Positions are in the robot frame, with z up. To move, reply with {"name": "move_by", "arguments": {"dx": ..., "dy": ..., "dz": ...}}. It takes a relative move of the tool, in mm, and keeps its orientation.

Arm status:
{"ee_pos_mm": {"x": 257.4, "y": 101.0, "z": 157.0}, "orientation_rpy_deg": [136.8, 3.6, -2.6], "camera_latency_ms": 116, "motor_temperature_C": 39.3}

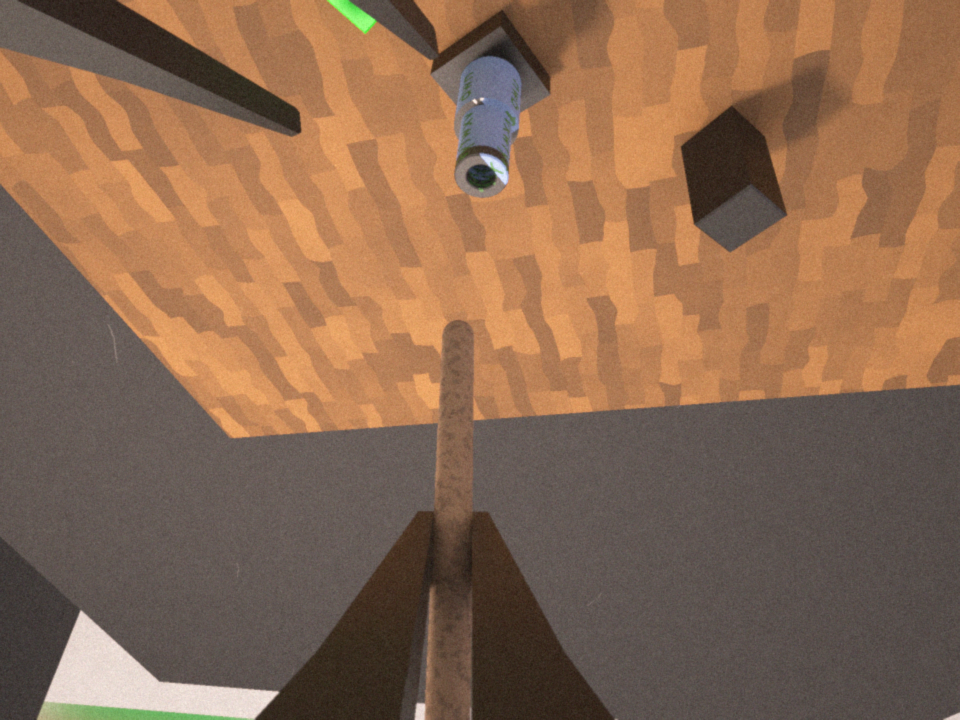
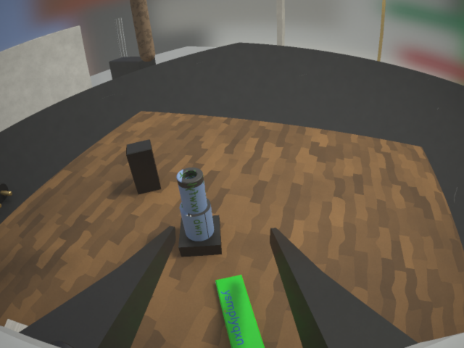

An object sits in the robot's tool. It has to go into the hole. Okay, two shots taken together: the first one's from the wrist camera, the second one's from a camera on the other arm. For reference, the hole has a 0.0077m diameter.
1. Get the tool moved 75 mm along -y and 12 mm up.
{"name": "move_by", "arguments": {"dx": 0.0, "dy": -75.0, "dz": 12.0}}
